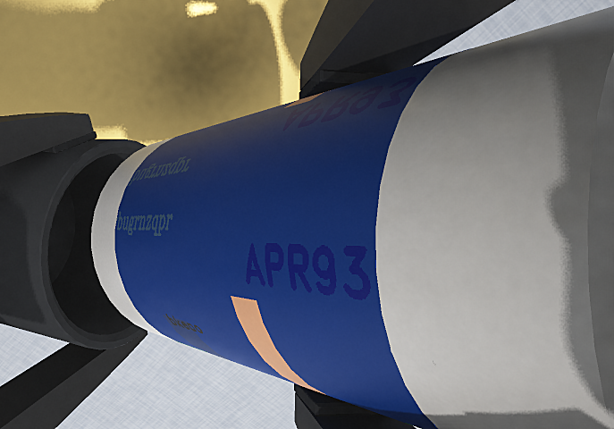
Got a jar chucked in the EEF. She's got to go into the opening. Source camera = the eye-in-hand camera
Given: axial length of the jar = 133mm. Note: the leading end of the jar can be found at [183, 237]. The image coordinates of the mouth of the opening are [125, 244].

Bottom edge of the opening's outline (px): [112, 335]
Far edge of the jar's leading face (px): [254, 245]
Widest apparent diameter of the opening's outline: 184 px
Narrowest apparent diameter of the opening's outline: 123 px
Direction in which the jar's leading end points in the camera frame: [-0.58, 0.02, 0.81]
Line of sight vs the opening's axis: 49.2 degrees
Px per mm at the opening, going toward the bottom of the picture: 3.0
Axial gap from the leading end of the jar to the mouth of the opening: 26.1 mm
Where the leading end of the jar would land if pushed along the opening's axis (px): [118, 229]
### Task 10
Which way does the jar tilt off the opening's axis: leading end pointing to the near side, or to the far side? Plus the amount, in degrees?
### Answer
25.5 degrees to the far side
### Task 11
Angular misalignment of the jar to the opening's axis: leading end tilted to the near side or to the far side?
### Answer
Far side
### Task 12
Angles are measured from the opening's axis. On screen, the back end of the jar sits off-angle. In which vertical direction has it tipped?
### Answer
Up
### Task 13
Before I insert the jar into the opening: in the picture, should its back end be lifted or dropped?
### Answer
Dropped
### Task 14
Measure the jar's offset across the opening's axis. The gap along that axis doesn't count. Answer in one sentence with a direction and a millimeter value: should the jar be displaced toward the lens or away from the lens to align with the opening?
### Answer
It should be displaced 4.6 mm away from the lens.
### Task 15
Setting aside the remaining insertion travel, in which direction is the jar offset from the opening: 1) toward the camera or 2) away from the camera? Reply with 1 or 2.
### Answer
1
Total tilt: 25.6 degrees
